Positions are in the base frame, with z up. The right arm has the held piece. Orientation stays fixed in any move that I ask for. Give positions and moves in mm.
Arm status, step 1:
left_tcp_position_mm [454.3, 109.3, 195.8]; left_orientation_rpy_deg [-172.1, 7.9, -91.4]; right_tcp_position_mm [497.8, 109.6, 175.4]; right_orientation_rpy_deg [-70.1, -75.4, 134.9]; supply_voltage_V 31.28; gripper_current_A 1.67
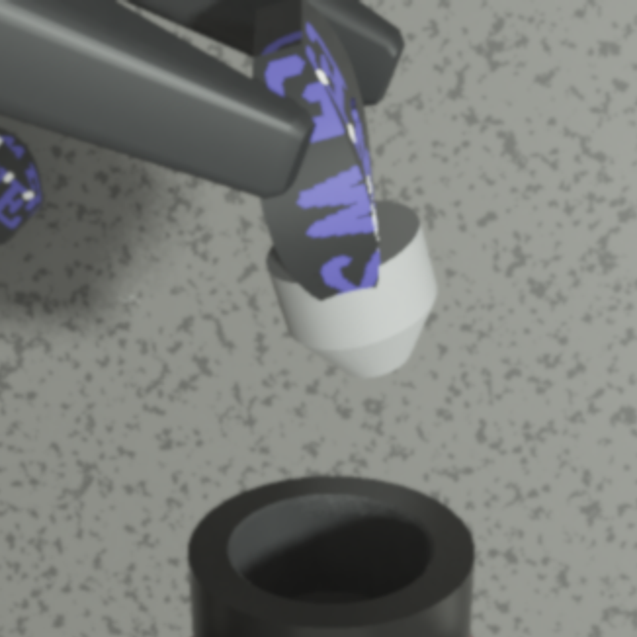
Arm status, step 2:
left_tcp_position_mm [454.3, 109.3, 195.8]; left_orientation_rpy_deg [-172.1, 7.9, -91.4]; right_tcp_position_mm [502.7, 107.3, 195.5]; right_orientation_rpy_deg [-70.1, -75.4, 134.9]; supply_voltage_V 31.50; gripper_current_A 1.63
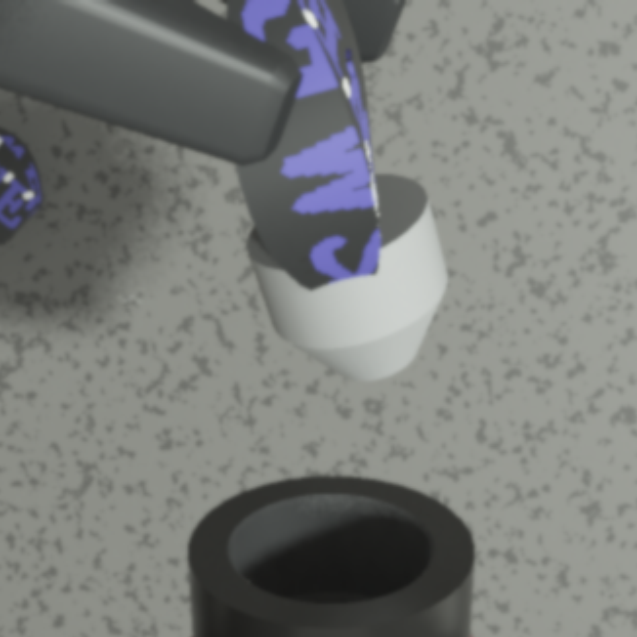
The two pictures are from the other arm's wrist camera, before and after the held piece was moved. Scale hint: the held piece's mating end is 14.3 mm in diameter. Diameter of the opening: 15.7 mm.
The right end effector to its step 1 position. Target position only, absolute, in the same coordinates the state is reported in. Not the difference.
[497.8, 109.6, 175.4]
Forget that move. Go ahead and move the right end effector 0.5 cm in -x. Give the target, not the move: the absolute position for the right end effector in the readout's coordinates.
[497.7, 107.3, 195.5]
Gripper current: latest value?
1.63 A
